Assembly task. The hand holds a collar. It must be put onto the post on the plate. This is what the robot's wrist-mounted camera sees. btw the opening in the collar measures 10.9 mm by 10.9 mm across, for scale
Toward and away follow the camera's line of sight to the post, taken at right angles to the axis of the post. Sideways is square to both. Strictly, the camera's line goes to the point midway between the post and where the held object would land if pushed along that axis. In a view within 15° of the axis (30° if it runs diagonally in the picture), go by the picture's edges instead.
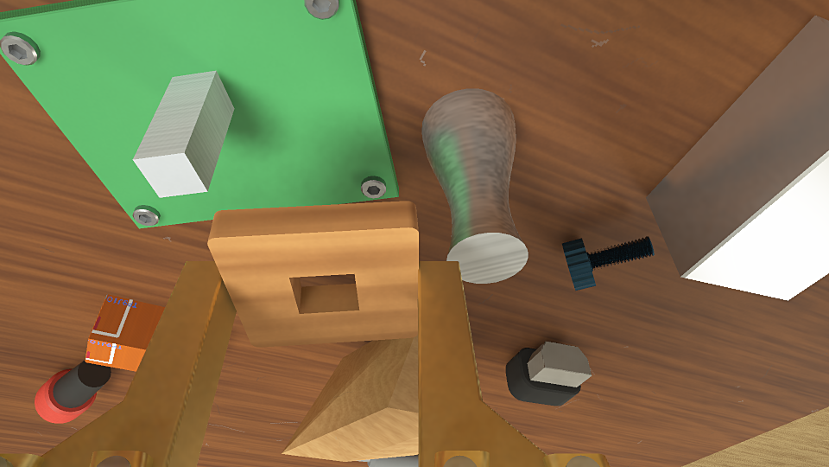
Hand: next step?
Tilt the collar's back end 2 degrees left, pivoting on its leading end. Twist it 8 degrees counterclockwise, as seen from its back end. Shift the collar 30 mm left. Then slide it straight on.
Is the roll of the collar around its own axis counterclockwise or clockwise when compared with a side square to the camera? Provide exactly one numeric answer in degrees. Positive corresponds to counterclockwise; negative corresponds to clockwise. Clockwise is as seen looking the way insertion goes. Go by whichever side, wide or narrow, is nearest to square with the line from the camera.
8
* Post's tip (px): (171, 176)
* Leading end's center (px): (327, 267)
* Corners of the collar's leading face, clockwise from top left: (211, 209), (416, 199), (415, 311), (256, 321)
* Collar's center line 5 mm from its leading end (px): (326, 289)
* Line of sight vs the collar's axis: 52 degrees
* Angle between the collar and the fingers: 4 degrees
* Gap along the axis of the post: 13 mm
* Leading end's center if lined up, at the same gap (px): (150, 228)
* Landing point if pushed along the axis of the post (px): (332, 216)
